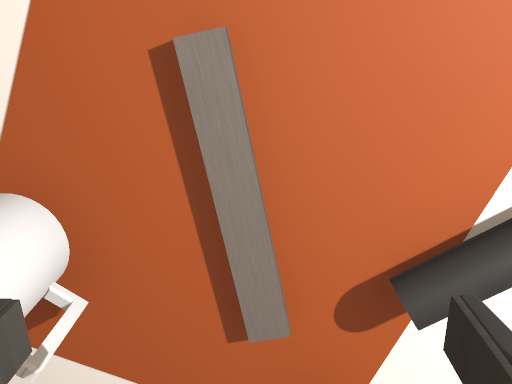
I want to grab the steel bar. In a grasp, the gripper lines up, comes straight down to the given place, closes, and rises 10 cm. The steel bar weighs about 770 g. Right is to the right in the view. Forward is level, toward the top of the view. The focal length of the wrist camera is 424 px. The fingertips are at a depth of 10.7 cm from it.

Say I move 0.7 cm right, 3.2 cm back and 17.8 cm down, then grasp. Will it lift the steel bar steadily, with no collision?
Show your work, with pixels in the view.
Open fingertips: (186, 199) and (343, 197)
Their height above the table: 0.7 cm
Way in: clear.
The fingers overlap it by 0.8 cm from their tips.
Width at the pads: 3.2 cm
Once gripped, the pads press on it about 5° from head-on.
Weight: about 770 g
Center of mass: (239, 201), 0.2 cm horizontally from the middle of where it's gripped
The pads can hold that.
Answer: Yes.
